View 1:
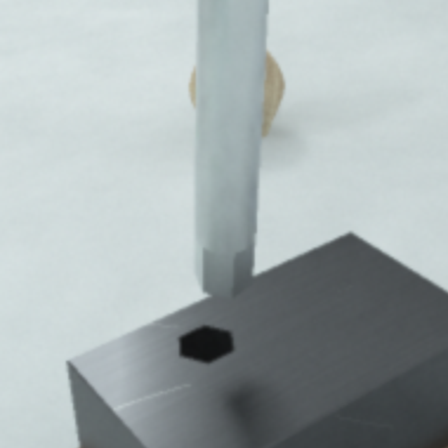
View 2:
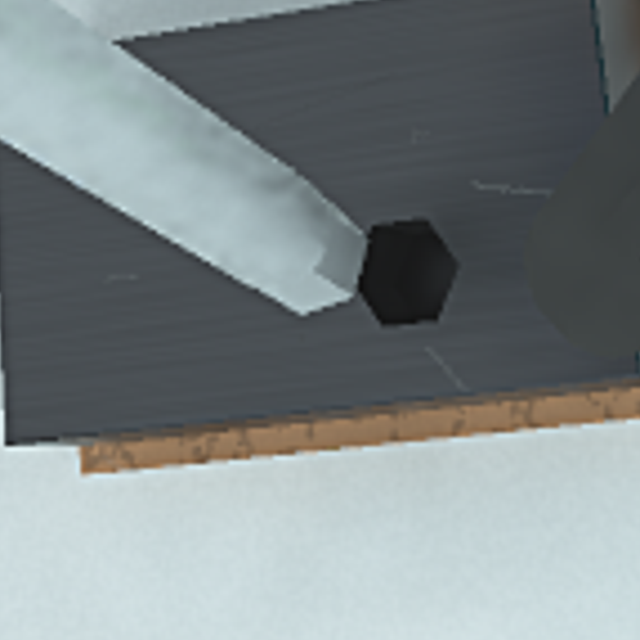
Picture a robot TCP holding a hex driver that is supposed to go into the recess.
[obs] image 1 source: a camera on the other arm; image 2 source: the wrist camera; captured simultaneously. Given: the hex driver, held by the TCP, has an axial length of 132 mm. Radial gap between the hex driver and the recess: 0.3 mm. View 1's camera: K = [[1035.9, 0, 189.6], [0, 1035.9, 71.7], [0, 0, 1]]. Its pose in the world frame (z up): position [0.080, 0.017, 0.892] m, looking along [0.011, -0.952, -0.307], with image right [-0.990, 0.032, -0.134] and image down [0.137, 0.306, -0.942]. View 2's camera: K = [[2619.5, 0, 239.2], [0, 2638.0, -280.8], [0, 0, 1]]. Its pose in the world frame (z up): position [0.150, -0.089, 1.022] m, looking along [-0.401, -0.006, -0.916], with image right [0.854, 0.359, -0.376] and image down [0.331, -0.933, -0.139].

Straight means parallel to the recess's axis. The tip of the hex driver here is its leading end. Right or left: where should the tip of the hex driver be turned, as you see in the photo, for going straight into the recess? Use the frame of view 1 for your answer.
right
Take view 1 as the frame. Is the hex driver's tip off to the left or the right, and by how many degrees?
The left, 4.6°
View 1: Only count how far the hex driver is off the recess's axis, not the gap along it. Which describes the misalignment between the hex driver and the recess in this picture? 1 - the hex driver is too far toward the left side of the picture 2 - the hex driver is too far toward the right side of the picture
2
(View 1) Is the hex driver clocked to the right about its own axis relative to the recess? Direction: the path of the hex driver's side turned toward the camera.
Yes
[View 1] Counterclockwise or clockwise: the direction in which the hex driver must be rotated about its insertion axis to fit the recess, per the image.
clockwise
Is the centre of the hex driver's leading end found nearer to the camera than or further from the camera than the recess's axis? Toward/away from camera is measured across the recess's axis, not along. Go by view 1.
Further
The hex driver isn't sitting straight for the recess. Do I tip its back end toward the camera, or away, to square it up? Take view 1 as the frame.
Away
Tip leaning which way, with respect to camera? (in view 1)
Away from the camera.
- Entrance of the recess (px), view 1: (206,343)
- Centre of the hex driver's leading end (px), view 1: (223,280)
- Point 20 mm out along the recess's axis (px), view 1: (197,239)
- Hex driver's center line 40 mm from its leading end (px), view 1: (230,68)
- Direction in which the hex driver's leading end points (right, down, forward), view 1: [-0.01, 0.85, 0.53]
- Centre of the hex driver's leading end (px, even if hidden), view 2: (318,259)
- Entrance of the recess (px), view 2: (404,272)
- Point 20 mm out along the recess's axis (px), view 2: (323,259)
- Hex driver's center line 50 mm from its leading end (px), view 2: (58,91)
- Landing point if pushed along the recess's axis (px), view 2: (364,267)
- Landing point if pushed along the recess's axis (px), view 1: (227,337)
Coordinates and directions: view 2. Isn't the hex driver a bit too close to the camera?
No
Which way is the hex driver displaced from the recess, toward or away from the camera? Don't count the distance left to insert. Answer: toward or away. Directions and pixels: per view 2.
away
